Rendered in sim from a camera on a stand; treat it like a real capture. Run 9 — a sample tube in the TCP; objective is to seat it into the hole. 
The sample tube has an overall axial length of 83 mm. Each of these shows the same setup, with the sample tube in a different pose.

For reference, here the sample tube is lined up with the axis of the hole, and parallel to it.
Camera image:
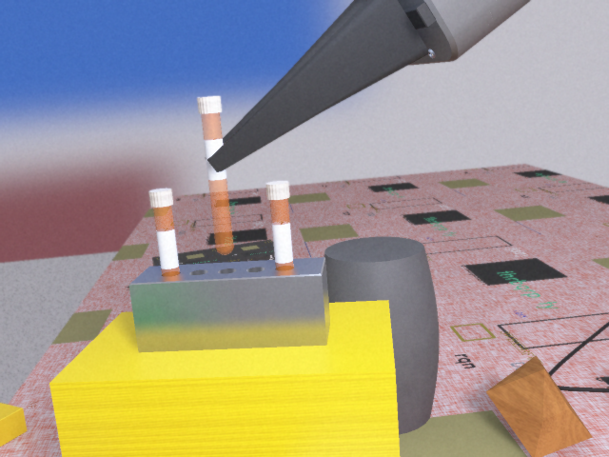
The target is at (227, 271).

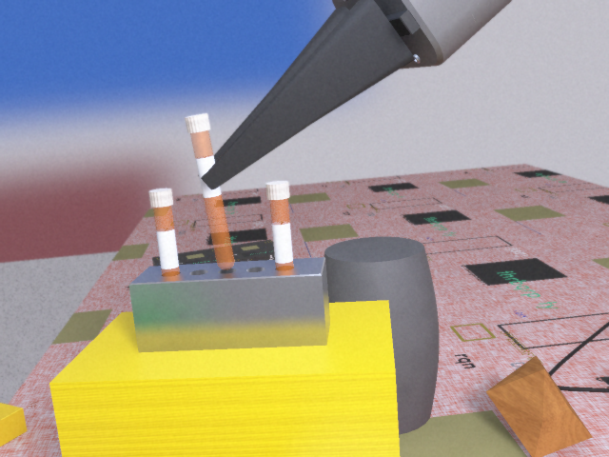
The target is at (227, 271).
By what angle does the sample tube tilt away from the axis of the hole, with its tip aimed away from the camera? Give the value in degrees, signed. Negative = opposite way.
+0.4

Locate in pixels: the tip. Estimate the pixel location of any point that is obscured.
(227, 269)

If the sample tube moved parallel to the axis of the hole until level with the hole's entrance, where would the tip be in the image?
(227, 271)

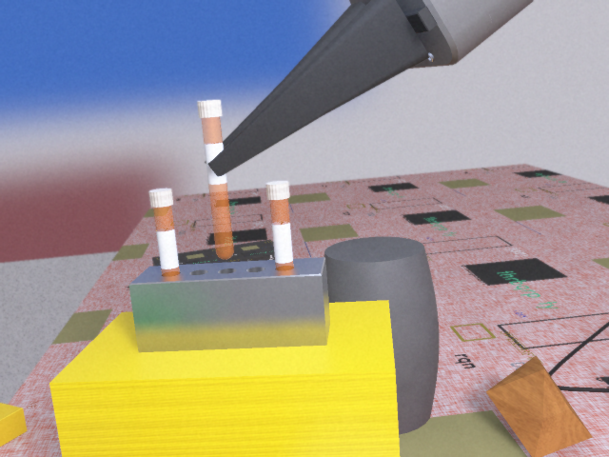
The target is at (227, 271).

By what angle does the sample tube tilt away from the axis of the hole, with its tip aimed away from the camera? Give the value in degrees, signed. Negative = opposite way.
0.0

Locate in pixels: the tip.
(225, 259)

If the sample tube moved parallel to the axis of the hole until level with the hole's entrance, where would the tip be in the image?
(227, 272)

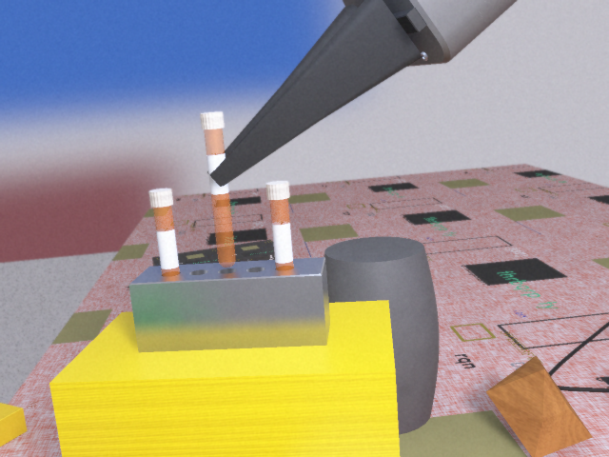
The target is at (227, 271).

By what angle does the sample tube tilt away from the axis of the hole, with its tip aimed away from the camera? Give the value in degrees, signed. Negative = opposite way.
0.0

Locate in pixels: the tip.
(227, 267)

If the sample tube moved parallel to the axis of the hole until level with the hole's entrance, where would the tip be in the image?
(228, 269)

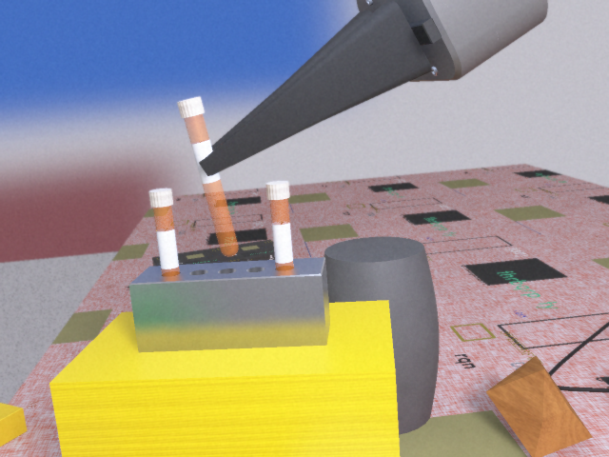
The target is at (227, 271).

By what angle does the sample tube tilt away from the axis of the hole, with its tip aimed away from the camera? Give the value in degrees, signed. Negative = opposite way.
+1.1

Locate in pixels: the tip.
(231, 255)

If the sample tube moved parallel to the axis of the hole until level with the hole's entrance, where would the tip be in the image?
(233, 274)

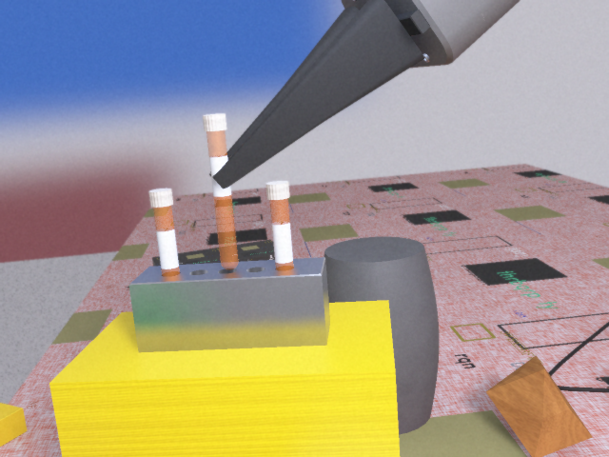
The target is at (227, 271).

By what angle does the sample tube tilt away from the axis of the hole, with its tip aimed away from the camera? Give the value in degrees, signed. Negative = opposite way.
0.0

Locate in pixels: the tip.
(230, 269)

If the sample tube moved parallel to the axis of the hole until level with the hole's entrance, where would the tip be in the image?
(230, 269)

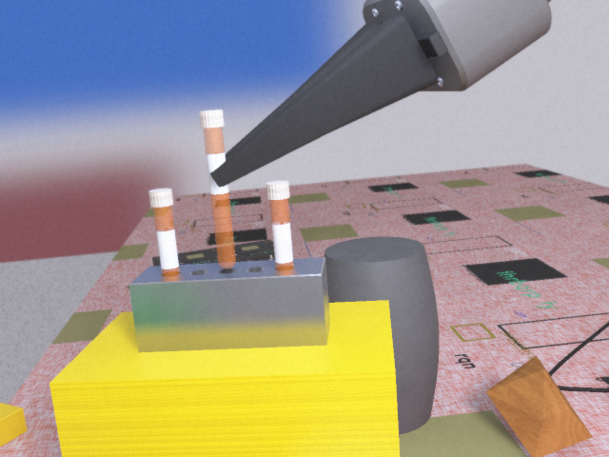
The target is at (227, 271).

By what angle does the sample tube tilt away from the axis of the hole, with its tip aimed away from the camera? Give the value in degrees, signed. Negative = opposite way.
0.0

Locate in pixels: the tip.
(227, 268)

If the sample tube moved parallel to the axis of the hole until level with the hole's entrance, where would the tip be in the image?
(228, 272)

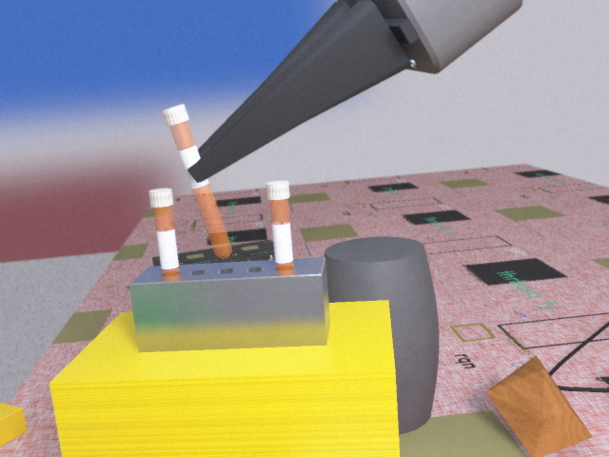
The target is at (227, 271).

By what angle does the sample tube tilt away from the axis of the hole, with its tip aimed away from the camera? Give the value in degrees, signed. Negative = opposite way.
+0.3

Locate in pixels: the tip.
(225, 257)

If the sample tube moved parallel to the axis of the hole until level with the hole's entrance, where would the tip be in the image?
(227, 271)
